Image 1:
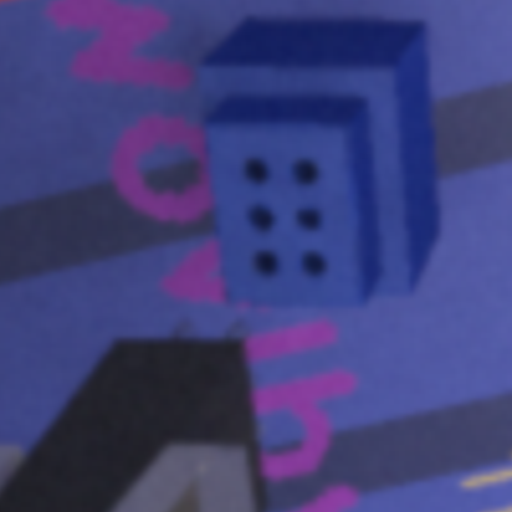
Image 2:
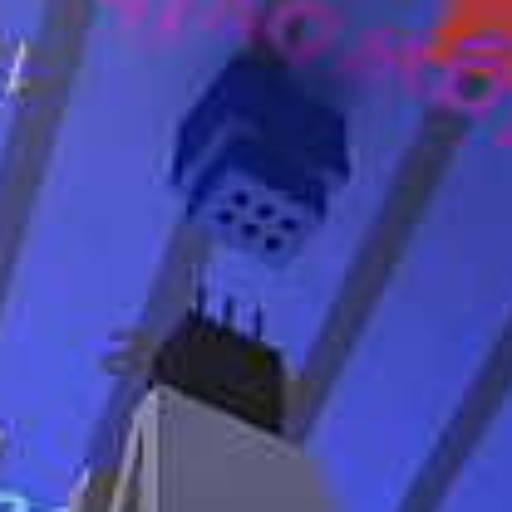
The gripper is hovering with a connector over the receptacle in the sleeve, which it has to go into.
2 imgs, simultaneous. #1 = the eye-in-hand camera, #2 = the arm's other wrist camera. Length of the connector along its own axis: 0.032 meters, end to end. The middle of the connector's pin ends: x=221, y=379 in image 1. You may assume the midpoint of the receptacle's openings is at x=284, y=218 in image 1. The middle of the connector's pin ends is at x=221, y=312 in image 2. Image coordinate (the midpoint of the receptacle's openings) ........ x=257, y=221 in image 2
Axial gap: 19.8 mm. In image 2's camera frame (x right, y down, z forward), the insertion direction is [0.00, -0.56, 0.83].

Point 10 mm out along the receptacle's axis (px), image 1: x=251, y=267
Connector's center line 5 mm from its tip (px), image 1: x=202, y=410
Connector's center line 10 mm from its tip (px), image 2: x=216, y=374
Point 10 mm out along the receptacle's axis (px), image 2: x=254, y=273
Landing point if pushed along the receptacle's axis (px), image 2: x=229, y=206
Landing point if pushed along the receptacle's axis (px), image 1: x=288, y=272
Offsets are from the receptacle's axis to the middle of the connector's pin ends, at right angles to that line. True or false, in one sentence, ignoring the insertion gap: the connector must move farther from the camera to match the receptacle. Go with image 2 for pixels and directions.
True, it must move farther from the camera.
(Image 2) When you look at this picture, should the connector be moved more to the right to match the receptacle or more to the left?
right
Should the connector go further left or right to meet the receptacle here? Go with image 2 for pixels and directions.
right
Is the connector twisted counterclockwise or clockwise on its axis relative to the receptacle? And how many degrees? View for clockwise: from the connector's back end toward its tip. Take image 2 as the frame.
1° counterclockwise
